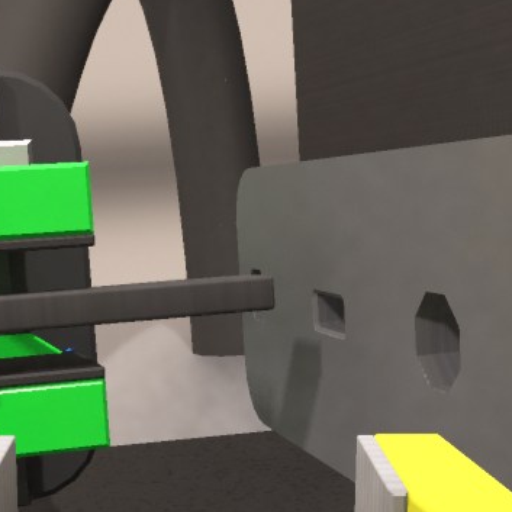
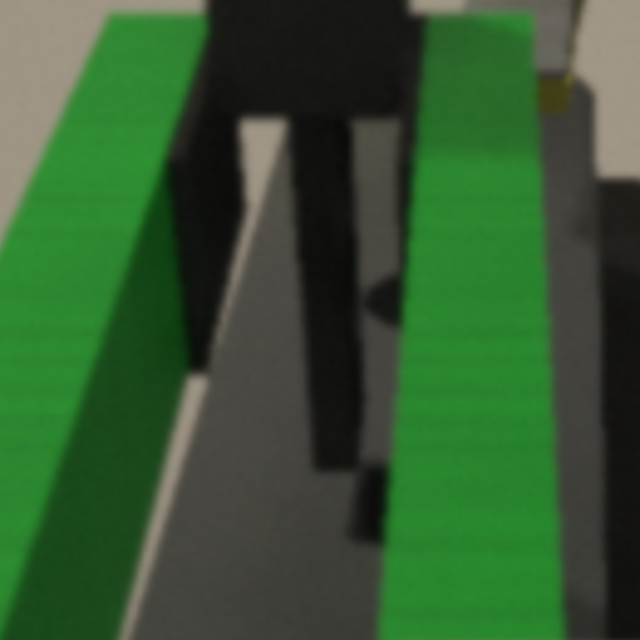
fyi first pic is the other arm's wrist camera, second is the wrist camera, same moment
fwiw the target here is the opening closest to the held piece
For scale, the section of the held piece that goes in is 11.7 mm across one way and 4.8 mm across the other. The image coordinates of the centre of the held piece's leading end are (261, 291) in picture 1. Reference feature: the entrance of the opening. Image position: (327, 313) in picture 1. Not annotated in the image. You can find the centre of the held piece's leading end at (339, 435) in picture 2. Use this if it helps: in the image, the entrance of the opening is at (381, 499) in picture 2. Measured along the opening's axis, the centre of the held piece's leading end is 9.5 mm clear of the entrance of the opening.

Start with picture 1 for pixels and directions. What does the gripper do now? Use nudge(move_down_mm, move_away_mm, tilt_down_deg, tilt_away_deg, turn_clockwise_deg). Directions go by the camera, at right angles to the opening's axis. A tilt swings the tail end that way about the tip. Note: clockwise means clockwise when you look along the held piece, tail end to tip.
nudge(4.1, -0.5, 1, 1, 3)

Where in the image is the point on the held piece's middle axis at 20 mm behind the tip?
(126, 302)

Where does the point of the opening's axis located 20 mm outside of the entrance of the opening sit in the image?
(195, 326)

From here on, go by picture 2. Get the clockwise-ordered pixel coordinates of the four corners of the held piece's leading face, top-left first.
(321, 399), (366, 399), (358, 474), (310, 474)

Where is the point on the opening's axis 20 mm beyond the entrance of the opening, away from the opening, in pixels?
(377, 350)

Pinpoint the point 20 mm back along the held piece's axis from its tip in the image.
(330, 275)

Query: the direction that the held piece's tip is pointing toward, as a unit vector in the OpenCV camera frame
[0.00, 0.88, 0.48]

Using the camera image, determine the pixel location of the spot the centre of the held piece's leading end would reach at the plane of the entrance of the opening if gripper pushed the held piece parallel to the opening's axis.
(342, 504)

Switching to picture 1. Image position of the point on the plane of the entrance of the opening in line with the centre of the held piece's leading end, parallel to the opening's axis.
(324, 285)

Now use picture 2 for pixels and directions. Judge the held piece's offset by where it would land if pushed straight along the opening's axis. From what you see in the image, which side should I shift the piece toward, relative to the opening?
The right

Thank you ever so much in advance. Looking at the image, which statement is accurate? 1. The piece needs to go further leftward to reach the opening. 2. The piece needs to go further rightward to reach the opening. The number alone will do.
2
